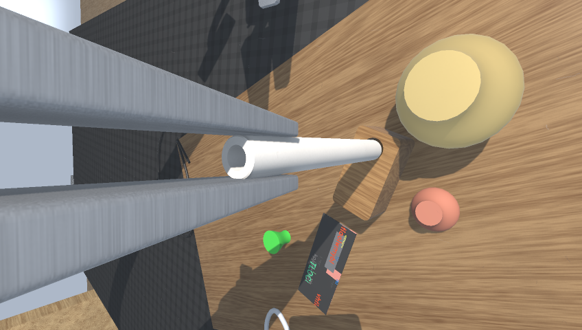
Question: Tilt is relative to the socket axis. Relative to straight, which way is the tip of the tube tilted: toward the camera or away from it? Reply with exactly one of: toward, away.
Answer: away

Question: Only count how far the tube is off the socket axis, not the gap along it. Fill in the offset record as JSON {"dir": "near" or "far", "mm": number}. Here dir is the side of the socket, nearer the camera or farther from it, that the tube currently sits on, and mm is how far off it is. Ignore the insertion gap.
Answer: {"dir": "near", "mm": 2}

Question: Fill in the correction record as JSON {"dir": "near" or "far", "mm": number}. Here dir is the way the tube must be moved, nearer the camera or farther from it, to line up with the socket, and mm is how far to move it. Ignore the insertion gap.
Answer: {"dir": "far", "mm": 2}

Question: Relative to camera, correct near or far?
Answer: Far
